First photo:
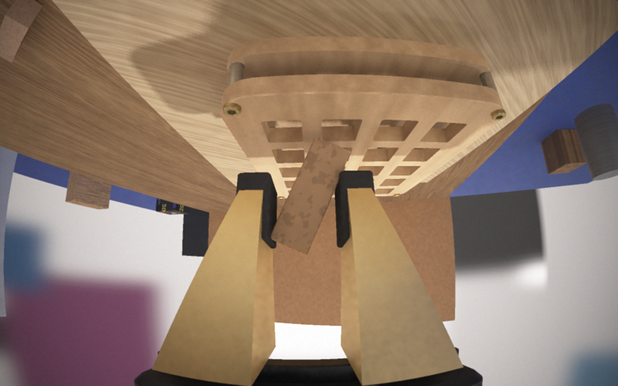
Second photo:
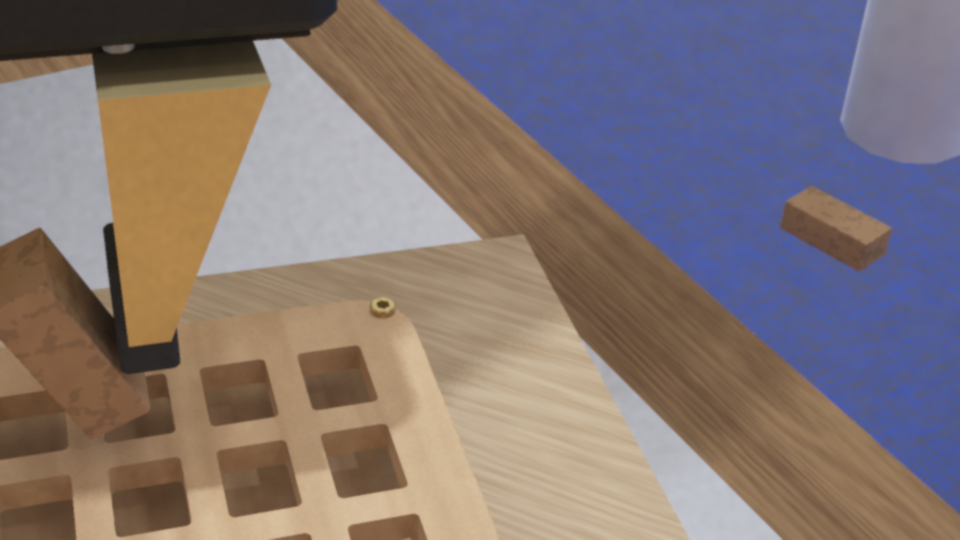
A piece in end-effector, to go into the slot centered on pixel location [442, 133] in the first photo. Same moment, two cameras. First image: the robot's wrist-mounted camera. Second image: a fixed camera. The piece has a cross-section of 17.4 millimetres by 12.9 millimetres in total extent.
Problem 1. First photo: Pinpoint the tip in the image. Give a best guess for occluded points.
x=331, y=152
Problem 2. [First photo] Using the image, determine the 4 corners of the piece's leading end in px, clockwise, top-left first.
x=314, y=136, x=350, y=150, x=344, y=166, x=314, y=153
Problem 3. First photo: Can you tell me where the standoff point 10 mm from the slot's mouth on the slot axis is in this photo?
x=447, y=157
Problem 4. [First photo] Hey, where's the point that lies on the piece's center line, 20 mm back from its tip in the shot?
x=309, y=202
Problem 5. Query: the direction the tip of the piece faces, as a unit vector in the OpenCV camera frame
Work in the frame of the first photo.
[0.40, -0.90, 0.18]
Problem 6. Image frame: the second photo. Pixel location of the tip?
x=116, y=395
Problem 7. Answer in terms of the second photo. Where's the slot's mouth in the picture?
x=336, y=376
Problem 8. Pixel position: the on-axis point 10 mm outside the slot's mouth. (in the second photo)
x=336, y=339
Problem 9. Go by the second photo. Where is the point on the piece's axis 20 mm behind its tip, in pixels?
x=60, y=329
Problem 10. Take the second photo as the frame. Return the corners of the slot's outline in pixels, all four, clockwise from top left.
x=296, y=353, x=359, y=344, x=379, y=400, x=312, y=411
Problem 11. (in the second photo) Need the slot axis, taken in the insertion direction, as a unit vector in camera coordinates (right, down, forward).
[-0.06, 0.80, 0.60]
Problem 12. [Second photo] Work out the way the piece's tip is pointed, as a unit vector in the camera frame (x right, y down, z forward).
[0.34, 0.66, 0.67]
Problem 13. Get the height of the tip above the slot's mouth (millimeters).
6.9
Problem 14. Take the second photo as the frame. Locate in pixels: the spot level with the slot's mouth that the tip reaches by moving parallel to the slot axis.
x=120, y=421
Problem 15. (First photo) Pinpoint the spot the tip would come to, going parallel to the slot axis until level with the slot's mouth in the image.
x=330, y=135
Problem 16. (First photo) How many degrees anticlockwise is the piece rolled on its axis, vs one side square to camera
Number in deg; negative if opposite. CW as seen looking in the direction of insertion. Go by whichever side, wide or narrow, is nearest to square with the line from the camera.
4
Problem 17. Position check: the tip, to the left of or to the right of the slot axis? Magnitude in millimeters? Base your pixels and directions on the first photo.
42.8 mm left
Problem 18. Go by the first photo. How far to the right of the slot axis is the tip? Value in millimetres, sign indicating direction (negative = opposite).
-42.8
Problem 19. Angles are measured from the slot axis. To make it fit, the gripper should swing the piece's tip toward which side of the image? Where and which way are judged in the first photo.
Left
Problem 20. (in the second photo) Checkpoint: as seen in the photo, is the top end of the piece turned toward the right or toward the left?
left
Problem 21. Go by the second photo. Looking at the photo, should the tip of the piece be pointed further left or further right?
It should be pointed further left.
